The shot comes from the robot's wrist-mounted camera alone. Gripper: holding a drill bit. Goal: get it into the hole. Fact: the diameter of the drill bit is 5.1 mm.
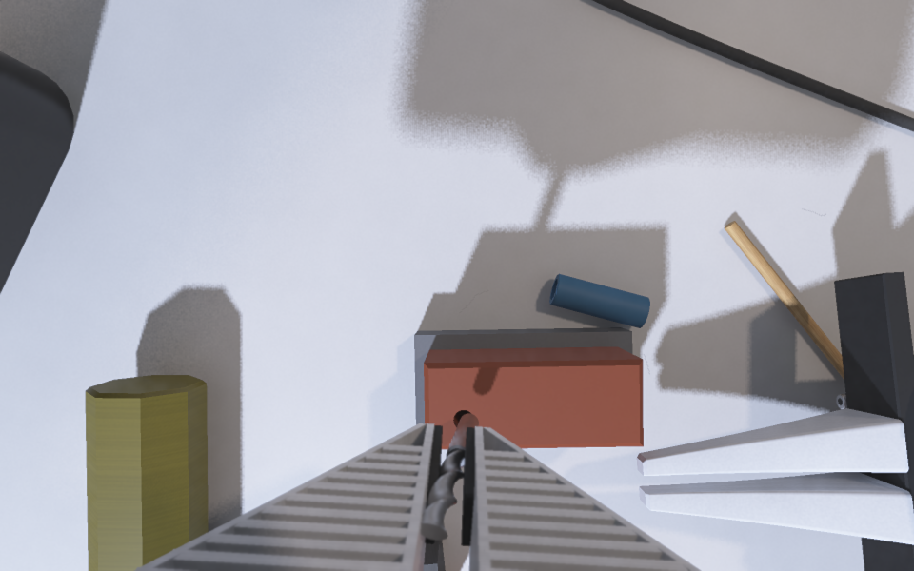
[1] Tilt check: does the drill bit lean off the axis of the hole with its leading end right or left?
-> right

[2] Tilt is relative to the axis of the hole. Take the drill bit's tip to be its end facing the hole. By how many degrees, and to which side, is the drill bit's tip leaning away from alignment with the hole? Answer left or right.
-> 5.8 degrees, right

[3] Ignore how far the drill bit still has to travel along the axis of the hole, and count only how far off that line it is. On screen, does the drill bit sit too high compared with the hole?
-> Yes
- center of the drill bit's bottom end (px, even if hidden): (469, 422)
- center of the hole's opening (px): (463, 420)
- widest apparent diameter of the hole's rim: 20 px
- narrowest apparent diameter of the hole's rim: 20 px
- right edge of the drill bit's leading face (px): (477, 422)
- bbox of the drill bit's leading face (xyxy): [461, 414, 477, 430]
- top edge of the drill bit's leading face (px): (469, 414)
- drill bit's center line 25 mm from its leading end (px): (459, 452)
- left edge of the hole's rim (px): (453, 420)
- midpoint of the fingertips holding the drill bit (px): (453, 449)
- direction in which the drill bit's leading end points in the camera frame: [0.10, -0.03, 0.99]
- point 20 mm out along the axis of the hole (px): (463, 441)

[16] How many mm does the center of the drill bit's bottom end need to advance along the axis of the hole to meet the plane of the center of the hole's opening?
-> Unclear from nearly end-on: probably 0 to 12 mm. A side view would settle it.
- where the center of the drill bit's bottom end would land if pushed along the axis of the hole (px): (469, 415)
